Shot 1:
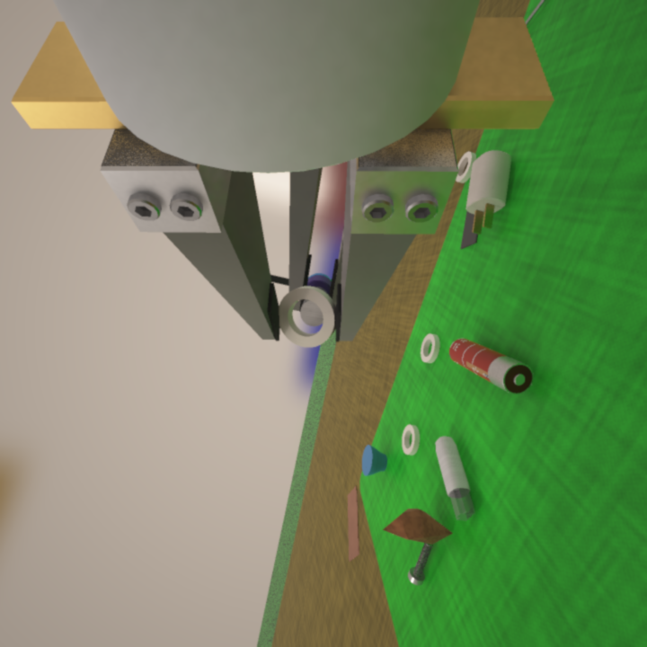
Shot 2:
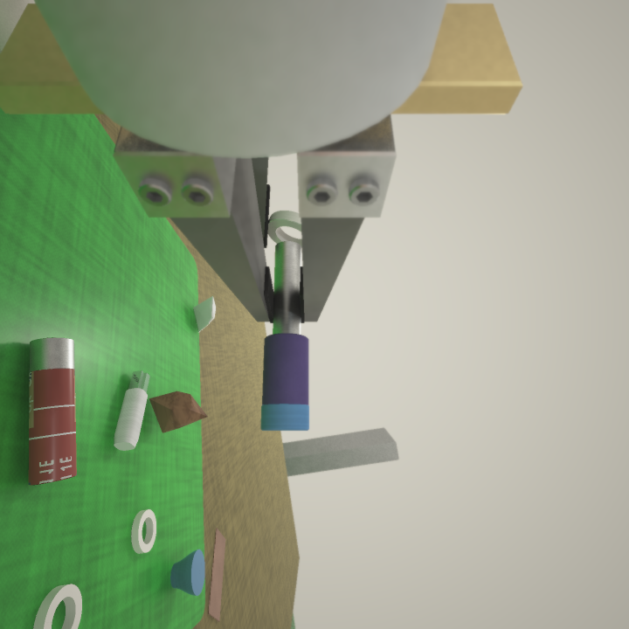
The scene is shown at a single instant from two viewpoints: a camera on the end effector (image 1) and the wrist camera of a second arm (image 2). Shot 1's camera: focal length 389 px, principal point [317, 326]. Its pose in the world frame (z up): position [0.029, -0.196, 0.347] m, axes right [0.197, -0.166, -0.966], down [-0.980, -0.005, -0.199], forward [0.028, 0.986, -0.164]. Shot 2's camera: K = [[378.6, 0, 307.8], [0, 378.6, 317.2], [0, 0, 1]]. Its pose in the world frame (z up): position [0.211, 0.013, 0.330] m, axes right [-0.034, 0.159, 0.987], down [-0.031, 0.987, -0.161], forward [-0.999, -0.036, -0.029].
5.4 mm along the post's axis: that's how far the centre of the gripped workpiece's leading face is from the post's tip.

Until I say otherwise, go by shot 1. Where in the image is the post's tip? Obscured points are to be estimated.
[313, 313]
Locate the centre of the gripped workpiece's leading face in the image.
[309, 315]
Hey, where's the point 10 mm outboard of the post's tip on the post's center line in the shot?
[312, 318]
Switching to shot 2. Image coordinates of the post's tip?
[288, 247]
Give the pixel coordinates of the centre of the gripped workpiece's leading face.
[291, 237]
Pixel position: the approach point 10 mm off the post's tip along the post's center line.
[288, 228]
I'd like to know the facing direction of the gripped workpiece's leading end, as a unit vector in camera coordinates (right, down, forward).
[-0.31, 0.89, -0.34]
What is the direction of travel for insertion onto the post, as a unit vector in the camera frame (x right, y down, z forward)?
[0.00, 0.96, -0.29]
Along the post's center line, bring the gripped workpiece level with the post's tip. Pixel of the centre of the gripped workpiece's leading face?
[291, 247]
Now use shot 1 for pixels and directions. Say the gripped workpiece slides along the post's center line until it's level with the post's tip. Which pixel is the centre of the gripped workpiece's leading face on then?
[310, 313]
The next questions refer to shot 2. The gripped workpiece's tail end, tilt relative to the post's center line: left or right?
Right
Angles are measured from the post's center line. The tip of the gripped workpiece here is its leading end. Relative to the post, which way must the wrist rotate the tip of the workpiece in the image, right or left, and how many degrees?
Right, 18 degrees
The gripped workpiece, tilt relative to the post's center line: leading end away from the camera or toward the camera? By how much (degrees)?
Toward, 3°
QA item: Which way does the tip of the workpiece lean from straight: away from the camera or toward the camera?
The tip leans 3° toward the camera.
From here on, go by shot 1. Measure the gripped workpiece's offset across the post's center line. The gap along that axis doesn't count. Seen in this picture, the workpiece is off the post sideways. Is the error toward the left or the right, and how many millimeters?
Toward the left, 1.6 mm
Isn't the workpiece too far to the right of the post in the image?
No
